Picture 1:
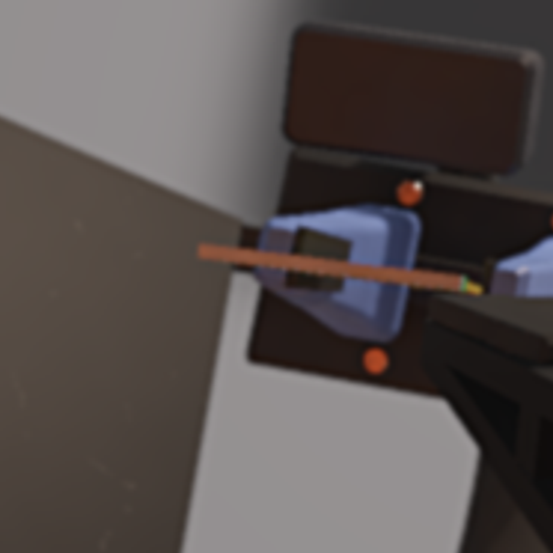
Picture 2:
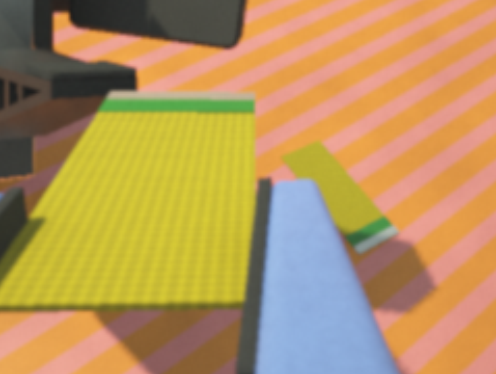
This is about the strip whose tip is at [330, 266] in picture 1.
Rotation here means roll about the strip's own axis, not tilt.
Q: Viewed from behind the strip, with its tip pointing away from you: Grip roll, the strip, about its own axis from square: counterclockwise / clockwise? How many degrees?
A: clockwise, 3°
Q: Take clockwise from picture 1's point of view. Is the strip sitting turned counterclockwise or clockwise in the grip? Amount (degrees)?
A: counterclockwise, 3°
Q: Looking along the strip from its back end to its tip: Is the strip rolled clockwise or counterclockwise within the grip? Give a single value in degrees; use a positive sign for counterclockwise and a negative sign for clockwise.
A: -3
